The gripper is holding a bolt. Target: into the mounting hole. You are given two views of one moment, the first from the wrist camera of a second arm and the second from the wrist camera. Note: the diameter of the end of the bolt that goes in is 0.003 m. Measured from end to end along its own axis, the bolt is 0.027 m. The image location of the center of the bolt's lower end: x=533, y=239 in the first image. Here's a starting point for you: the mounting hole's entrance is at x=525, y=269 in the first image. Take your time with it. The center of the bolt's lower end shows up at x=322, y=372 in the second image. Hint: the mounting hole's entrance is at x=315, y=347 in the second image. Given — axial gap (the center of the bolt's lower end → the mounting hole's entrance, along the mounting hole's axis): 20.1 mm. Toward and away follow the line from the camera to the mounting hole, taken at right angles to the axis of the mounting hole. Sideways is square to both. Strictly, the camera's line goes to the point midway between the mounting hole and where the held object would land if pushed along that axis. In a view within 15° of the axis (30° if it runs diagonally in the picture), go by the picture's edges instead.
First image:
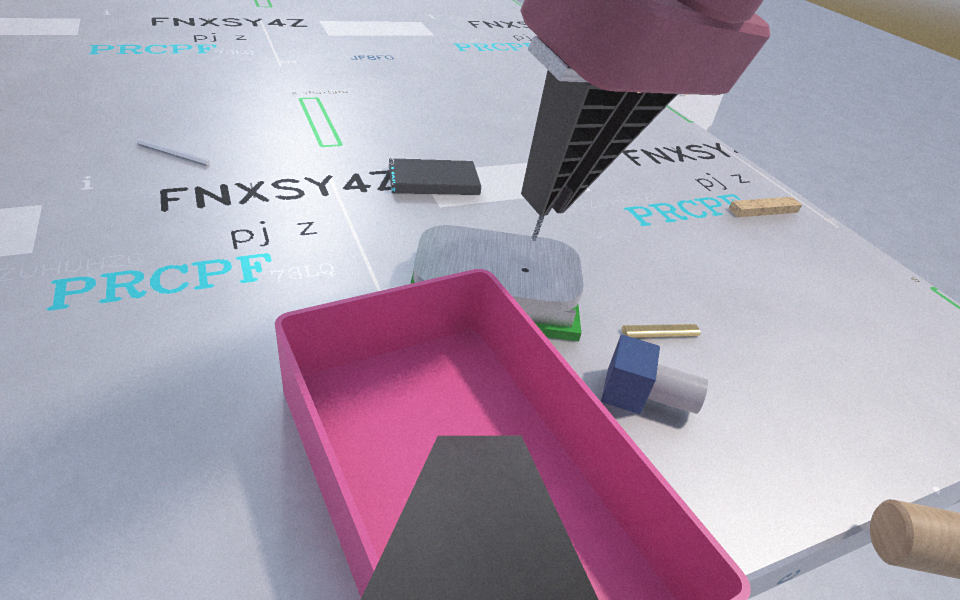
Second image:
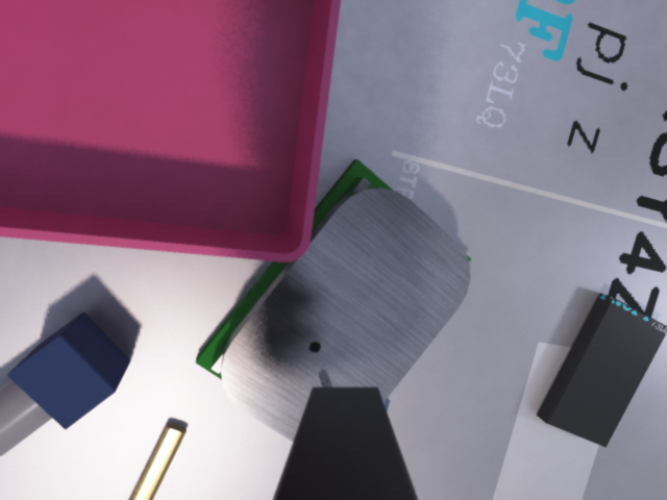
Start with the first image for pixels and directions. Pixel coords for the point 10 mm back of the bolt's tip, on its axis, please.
x=539, y=222

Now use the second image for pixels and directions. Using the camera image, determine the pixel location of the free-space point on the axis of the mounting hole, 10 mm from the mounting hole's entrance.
x=320, y=359

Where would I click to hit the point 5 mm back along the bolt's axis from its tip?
x=326, y=382

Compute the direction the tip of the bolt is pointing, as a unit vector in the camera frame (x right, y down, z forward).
[-0.23, -0.33, 0.92]

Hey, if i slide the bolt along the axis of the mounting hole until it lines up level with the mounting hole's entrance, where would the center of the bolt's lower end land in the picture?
x=311, y=347

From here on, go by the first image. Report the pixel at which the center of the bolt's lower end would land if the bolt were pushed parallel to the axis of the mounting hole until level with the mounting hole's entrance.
x=526, y=270

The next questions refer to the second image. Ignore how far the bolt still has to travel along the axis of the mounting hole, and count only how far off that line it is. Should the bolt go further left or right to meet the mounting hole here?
right

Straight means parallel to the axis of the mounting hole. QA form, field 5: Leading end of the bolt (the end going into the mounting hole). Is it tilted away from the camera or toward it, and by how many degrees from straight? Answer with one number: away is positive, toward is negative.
-9°

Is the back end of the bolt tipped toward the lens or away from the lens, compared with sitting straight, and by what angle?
Away from the lens, 9°
